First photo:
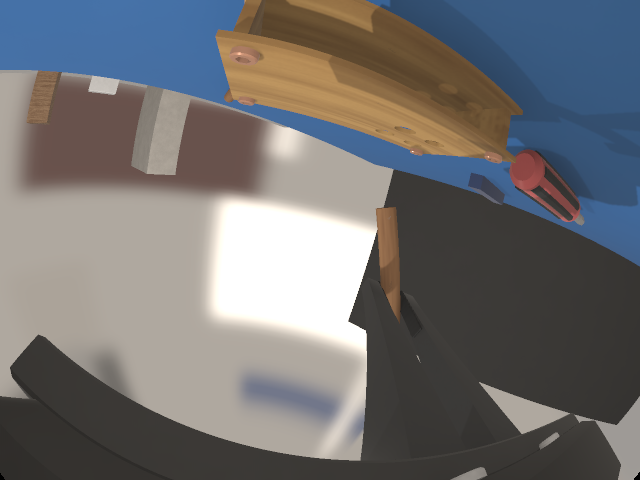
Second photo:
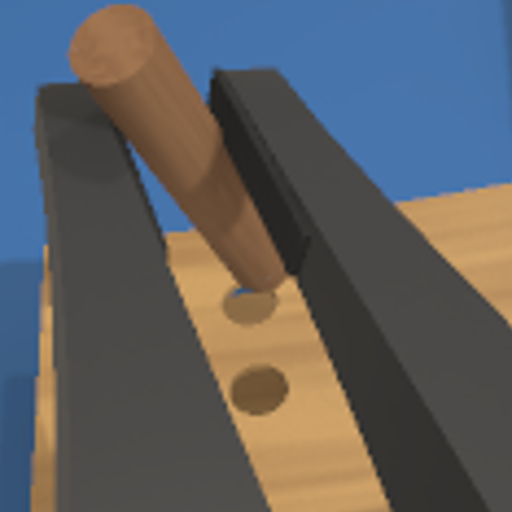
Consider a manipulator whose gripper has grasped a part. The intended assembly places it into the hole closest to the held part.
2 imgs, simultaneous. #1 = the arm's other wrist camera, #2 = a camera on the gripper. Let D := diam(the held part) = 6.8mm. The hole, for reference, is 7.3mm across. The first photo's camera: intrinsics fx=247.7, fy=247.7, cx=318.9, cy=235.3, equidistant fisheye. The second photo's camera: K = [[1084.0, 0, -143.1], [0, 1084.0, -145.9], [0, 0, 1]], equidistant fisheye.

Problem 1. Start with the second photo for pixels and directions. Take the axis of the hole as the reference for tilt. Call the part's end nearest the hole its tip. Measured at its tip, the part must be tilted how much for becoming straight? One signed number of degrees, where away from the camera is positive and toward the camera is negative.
-15°

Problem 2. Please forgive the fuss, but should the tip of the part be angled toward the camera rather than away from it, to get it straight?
Yes

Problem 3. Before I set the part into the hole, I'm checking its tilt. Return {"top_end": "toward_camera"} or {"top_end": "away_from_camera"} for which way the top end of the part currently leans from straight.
{"top_end": "toward_camera"}

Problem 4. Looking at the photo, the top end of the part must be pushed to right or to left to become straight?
right

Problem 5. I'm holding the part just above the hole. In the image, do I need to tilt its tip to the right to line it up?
No

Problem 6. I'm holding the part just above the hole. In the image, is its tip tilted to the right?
Yes
